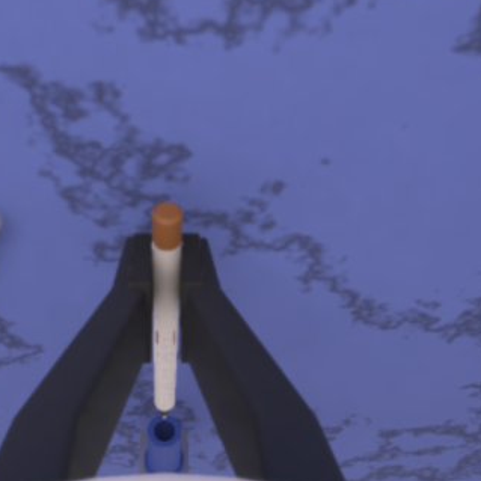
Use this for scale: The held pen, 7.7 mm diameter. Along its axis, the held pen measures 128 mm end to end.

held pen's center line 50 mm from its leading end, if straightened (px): (165, 358)
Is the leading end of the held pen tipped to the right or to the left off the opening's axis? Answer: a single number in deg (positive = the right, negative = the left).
0
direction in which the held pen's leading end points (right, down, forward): [-0.02, 0.61, 0.79]
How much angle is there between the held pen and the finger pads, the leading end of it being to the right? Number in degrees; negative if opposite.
0
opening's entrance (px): (164, 431)
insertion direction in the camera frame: [-0.02, 0.61, 0.79]
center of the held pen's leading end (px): (164, 417)
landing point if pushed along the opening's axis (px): (164, 433)
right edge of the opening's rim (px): (175, 431)
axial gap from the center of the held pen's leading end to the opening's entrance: 17 mm
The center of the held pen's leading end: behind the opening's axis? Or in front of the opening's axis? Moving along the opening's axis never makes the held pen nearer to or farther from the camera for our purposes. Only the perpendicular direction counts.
in front
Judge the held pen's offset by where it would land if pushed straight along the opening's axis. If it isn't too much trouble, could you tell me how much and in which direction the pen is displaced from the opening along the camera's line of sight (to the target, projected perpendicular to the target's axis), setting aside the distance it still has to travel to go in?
1 mm toward the camera
